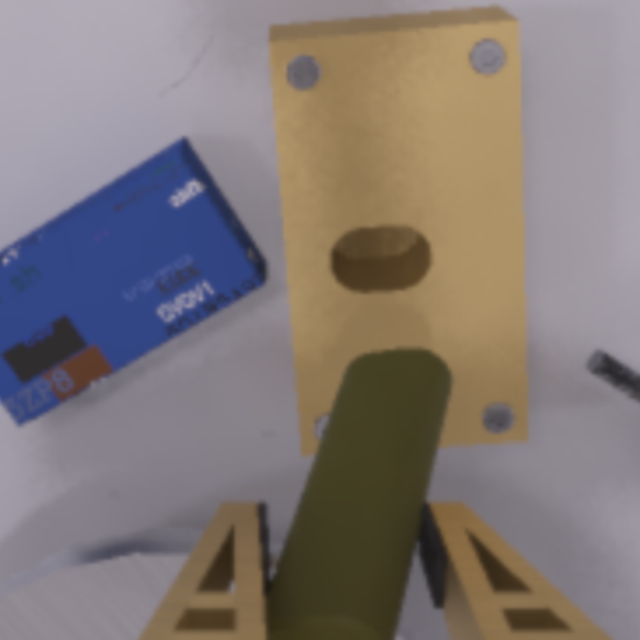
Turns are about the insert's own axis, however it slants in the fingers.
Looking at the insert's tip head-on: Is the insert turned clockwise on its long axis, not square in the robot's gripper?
yes

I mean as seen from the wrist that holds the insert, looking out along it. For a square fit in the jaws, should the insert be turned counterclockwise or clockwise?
clockwise

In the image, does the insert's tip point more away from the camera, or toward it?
away
